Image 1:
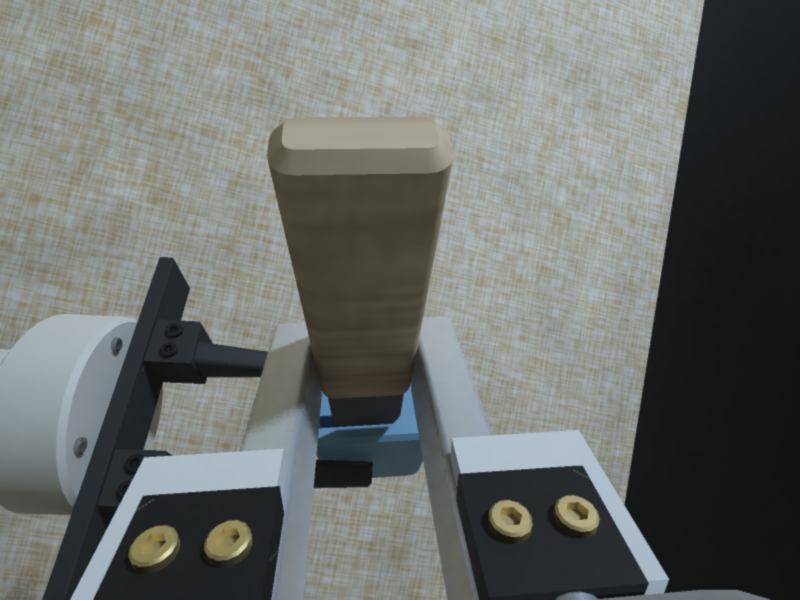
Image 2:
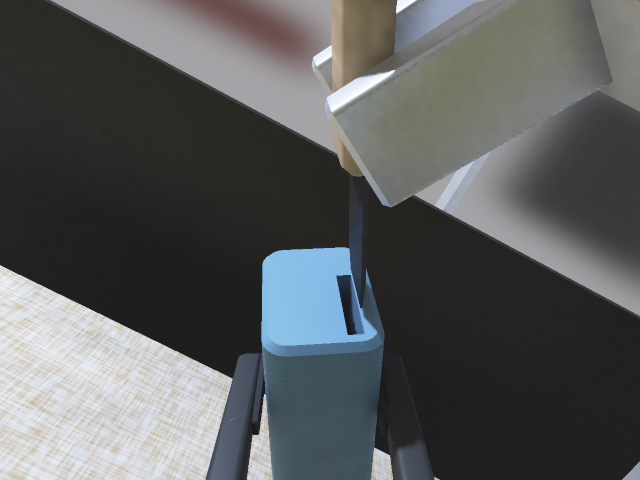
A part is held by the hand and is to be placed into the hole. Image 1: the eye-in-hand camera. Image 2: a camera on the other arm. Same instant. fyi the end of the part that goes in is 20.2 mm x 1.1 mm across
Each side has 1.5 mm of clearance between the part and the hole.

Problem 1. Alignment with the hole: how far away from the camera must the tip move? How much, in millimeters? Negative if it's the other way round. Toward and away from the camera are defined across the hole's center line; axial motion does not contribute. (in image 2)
-4.1

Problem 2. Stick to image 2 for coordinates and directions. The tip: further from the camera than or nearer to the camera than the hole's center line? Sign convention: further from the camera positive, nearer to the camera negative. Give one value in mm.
4.1

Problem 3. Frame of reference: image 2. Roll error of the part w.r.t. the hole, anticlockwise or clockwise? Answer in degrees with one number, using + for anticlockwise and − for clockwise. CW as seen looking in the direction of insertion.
0

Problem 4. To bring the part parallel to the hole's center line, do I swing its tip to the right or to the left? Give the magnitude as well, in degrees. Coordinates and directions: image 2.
1° left

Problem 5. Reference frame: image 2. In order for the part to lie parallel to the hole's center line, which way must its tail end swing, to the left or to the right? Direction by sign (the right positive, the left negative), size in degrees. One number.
1

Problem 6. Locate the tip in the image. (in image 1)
(366, 424)

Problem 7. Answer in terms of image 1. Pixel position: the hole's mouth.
(354, 420)

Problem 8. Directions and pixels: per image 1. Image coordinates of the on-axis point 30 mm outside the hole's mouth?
(351, 386)

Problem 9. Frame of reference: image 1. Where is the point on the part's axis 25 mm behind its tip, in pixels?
(366, 395)

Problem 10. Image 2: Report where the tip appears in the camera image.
(356, 287)

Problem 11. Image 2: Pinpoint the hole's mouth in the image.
(349, 302)

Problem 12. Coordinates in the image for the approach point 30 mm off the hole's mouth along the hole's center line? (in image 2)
(354, 194)

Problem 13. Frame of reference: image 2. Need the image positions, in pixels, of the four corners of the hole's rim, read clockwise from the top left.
(336, 275), (350, 274), (364, 334), (347, 335)

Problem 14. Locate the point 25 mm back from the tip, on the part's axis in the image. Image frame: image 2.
(357, 199)

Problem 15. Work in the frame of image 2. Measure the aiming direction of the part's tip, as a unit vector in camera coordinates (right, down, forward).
[0.02, 0.85, 0.53]

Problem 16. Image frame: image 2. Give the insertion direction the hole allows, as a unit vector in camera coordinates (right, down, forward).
[0.00, 0.85, 0.53]

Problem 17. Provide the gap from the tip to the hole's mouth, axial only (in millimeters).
1.8

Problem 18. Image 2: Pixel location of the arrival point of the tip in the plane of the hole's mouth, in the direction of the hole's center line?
(355, 292)

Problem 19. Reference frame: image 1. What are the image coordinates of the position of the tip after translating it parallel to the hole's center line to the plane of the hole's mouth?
(366, 426)
